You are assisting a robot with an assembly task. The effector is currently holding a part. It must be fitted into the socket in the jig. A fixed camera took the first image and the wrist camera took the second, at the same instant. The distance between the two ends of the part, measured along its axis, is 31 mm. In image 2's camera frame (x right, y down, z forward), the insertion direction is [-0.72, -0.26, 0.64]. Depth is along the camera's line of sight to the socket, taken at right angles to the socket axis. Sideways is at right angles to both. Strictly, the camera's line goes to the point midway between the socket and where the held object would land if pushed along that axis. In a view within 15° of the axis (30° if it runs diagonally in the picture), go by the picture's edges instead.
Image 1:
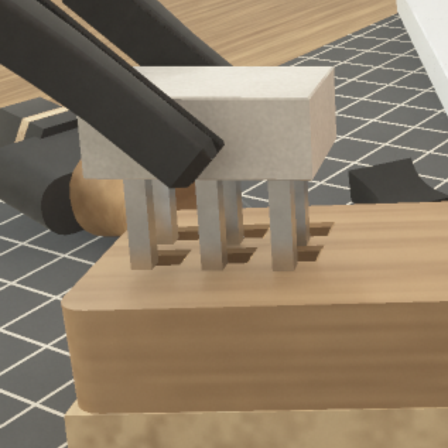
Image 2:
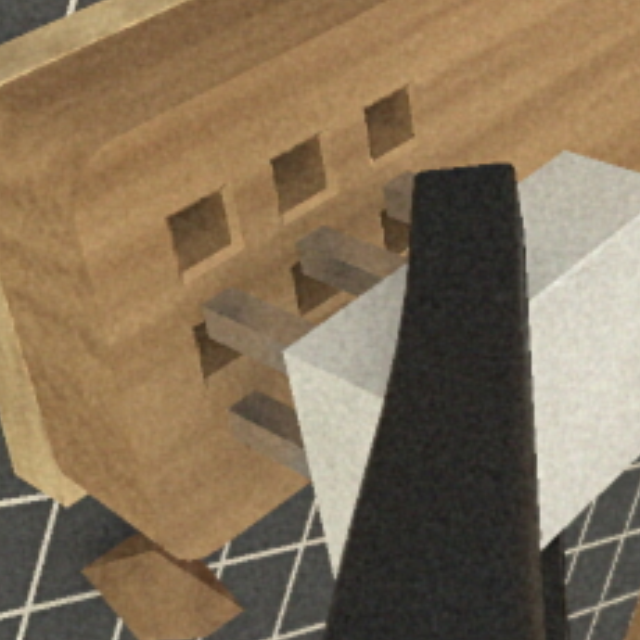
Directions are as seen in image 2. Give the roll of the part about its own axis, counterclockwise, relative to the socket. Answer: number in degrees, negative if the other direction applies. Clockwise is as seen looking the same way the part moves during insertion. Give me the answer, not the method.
0
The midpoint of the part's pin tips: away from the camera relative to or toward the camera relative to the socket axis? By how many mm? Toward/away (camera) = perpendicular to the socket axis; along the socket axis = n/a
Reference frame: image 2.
away, 4.6 mm
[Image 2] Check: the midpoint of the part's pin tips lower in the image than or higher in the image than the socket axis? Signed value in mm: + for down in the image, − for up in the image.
5.8
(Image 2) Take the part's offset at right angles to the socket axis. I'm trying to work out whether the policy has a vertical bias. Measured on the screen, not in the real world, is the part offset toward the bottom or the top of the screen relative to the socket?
Bottom
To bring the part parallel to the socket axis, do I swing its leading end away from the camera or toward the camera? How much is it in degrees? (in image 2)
away, 1°
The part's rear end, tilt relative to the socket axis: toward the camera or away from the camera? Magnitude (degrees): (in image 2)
away, 1°
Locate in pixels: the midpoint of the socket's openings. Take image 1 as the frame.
[240, 243]
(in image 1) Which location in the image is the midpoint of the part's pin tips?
[223, 253]
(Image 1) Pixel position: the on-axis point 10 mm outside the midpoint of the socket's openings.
[234, 190]
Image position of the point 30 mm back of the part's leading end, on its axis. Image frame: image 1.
[212, 85]
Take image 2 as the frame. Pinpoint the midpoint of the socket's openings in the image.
[314, 229]
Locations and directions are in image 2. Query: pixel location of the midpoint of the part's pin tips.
[323, 300]
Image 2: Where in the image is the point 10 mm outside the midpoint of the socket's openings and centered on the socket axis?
[384, 262]
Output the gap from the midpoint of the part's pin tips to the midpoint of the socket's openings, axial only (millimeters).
0.9 mm
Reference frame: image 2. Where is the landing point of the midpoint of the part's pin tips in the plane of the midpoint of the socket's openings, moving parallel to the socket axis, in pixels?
[317, 297]
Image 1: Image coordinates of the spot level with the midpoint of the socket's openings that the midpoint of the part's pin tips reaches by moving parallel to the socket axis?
[224, 258]
